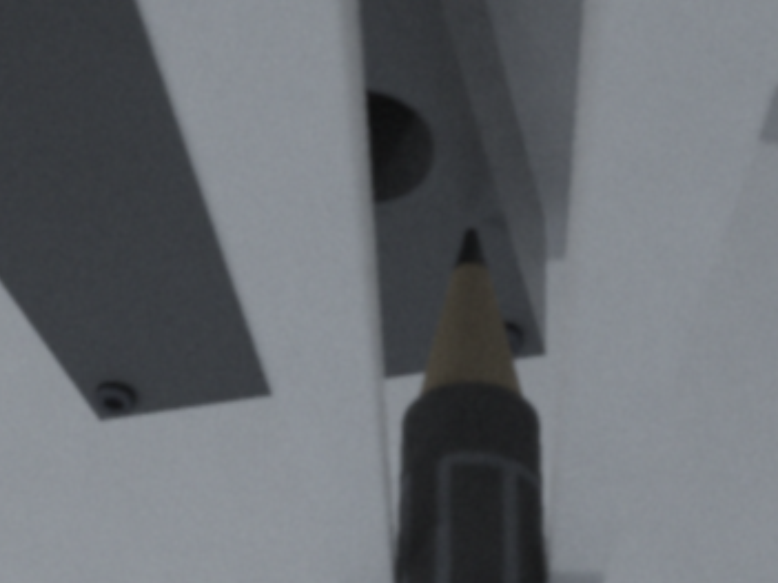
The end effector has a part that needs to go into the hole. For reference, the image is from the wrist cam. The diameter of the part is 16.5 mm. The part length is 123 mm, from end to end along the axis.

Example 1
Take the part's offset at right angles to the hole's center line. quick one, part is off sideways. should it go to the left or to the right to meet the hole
to the left
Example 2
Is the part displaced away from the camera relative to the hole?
Yes
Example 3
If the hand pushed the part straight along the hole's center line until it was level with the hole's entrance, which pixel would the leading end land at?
(471, 218)
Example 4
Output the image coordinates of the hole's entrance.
(363, 155)
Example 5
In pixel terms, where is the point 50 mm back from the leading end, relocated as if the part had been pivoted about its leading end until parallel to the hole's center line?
(459, 545)
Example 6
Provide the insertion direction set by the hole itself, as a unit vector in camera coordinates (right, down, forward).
[0.03, -0.82, 0.58]
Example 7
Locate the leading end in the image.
(470, 232)
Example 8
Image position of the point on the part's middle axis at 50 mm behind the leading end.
(470, 545)
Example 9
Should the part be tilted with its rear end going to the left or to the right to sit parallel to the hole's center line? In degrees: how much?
Left, 1.5°
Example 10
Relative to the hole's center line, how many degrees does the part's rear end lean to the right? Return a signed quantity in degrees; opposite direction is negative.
1.5
